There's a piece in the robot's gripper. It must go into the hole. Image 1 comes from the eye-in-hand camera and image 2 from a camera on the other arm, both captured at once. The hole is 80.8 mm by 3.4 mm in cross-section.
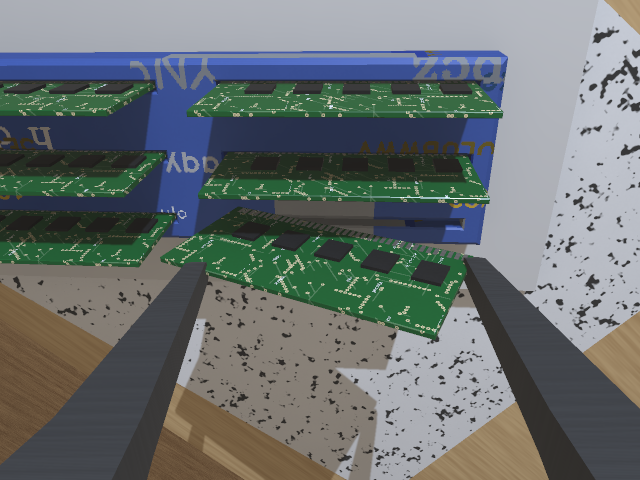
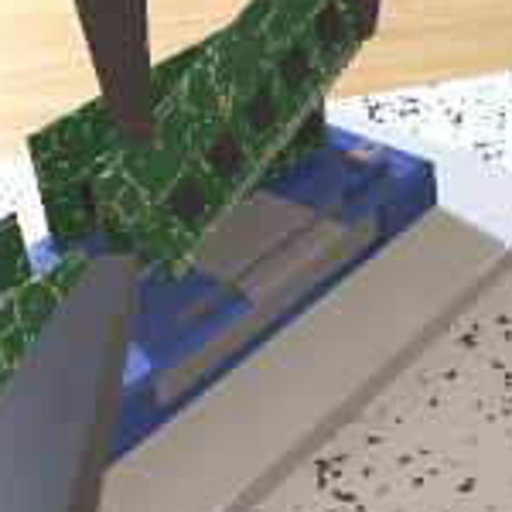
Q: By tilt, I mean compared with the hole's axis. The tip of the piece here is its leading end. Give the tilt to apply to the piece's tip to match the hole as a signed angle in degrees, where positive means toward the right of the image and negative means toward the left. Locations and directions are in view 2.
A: -16°
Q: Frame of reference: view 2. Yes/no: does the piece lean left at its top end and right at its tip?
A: yes
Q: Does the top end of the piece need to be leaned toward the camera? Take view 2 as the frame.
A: No
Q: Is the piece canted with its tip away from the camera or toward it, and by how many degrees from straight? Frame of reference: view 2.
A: Tip away from the camera, 16°
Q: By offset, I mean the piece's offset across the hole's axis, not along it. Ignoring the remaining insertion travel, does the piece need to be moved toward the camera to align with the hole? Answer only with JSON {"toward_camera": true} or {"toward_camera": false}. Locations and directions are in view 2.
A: {"toward_camera": true}
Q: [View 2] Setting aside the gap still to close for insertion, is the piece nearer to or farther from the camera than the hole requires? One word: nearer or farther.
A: farther
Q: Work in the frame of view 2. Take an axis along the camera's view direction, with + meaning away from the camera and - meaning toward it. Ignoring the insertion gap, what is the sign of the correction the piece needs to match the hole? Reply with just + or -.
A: -
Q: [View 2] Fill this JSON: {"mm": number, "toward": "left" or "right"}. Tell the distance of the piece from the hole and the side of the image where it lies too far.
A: {"mm": 4, "toward": "left"}
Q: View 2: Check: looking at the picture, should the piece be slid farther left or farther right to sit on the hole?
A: Farther right
